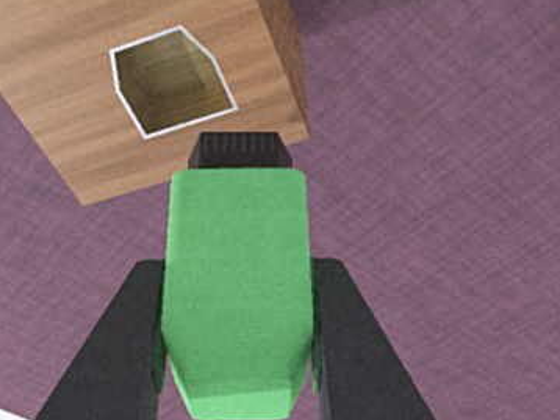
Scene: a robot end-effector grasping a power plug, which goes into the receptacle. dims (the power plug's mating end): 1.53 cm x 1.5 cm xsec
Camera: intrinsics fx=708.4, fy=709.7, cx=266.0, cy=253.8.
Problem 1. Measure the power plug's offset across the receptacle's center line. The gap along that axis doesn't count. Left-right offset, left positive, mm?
-11.8 mm

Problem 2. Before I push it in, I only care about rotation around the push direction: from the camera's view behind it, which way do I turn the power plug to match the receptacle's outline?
Counterclockwise

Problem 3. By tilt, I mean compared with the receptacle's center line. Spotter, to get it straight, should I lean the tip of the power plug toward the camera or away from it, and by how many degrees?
Away from the camera, 12°

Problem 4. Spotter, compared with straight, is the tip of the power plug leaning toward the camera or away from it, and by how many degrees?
Toward the camera, 12°

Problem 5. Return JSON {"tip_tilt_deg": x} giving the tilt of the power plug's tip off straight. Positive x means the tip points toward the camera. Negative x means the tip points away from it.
{"tip_tilt_deg": 12}

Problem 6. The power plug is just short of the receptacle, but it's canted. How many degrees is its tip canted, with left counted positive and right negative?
+2°

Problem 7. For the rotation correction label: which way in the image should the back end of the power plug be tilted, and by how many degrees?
Left, 2°

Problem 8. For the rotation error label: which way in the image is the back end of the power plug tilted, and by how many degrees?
Right, 2°

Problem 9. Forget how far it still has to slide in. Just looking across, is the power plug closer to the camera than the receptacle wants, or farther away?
farther away

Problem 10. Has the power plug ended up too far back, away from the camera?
Yes

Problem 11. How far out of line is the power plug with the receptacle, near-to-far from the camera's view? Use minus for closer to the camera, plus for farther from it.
+4.0 mm
